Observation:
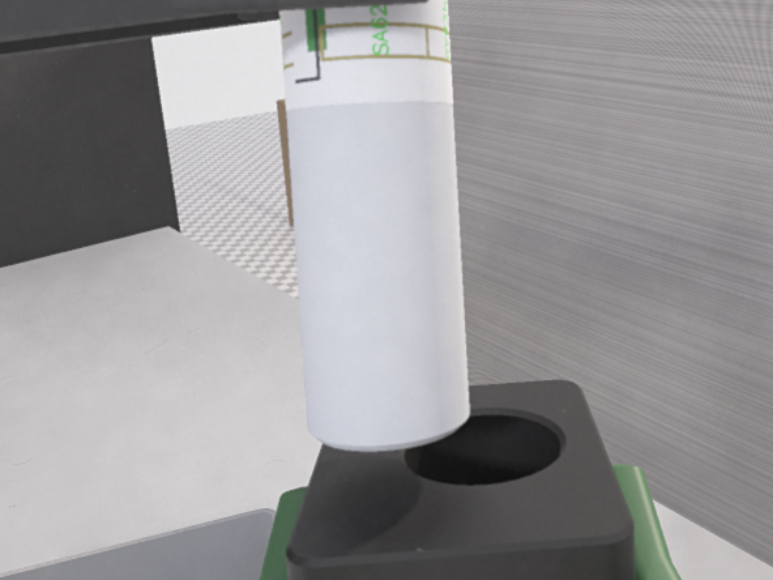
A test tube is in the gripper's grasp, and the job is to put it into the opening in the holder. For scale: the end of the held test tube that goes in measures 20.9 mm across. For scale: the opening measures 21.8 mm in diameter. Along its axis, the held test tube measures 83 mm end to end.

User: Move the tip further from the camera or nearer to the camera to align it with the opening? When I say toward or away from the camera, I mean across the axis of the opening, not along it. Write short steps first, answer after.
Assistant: Tip at (389, 425), opening at (482, 442)
Gap along the axis ≈ 6.2 mm
Pushed straight in, it lands at (393, 469)
Its miss has a component of 18.2 px nearer to the camera
Scale that way ≈ 3.45 px/mm
Offset = 18.2 / 3.45 = 5.3 mm
So: Further

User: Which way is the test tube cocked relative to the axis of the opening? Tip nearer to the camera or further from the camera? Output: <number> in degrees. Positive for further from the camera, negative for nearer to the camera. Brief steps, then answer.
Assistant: If it were straight, the test tube would be seen about 66° from end-on
It's seen about 72° from end-on
Its rear end leans 72 - 66 = 6° further from the camera, so its tip points nearer to the camera
So: -6

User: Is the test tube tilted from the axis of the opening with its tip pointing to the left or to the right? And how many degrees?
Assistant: Left, 1°
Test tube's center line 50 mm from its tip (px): (366, 37)
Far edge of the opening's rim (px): (476, 410)
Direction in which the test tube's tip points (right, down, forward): [0.05, 1.00, 0.05]
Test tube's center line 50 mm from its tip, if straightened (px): (357, 33)
